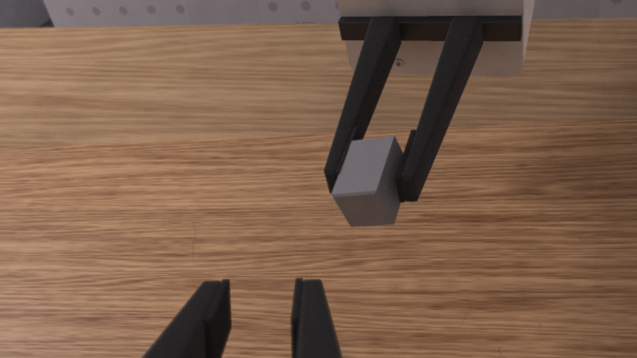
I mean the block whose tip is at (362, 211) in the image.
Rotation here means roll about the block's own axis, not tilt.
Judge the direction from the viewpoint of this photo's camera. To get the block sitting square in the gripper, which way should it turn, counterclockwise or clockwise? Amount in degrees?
13.5° clockwise

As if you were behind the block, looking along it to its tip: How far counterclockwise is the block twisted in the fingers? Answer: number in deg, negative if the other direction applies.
-13.5

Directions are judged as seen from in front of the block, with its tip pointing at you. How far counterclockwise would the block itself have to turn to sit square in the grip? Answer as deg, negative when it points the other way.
-13.5
